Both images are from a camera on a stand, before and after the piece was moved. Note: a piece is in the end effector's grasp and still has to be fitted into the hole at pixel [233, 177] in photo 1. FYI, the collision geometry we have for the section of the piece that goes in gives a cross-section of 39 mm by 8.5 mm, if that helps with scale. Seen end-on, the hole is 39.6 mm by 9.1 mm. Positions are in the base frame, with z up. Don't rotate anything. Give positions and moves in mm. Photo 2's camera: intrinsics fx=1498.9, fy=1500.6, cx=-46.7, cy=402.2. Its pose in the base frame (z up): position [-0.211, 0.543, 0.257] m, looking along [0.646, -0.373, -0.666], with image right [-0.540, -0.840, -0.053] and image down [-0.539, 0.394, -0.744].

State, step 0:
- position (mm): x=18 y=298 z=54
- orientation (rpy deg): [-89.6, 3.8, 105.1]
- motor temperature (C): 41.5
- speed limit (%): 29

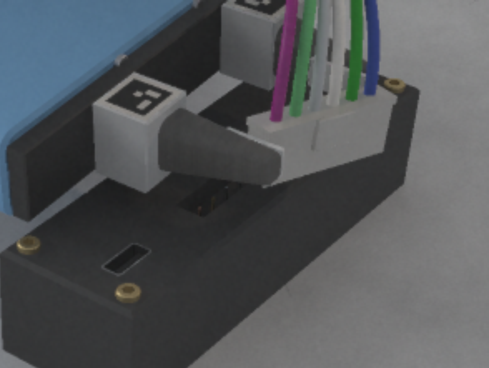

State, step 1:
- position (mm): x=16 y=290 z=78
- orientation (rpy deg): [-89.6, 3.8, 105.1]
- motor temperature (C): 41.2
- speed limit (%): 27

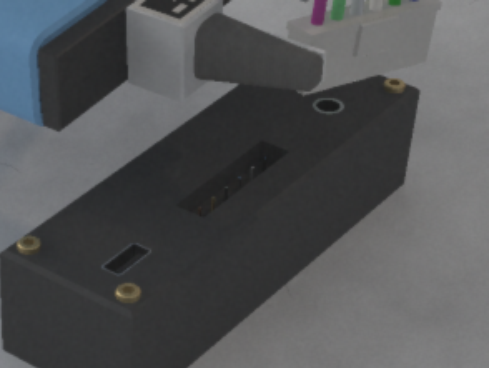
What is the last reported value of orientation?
[-89.6, 3.8, 105.1]
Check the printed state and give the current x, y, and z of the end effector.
x=16 y=290 z=78
